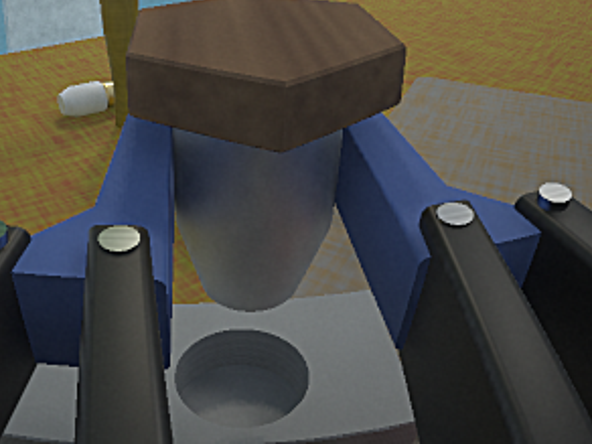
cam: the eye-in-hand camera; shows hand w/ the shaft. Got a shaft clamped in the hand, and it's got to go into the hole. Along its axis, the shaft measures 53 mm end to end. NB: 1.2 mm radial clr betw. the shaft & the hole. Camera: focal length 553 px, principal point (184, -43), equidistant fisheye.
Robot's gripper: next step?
It's lined up and straight, so push it straight in.
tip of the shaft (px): (250, 278)
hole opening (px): (242, 375)
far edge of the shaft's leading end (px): (251, 248)
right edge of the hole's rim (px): (309, 376)
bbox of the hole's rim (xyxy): [174, 329, 309, 427]
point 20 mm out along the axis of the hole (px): (246, 321)
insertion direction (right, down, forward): [0.02, 0.98, 0.18]
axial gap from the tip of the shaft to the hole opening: 32.9 mm
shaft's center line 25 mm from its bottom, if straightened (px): (255, 175)
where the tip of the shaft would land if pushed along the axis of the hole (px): (242, 374)
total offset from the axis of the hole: 0.4 mm
